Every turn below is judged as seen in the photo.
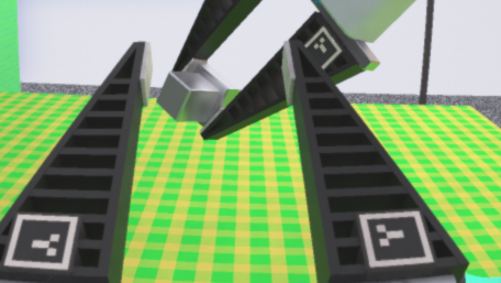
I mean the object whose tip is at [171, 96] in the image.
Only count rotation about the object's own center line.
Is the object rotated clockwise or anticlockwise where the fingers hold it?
Anticlockwise
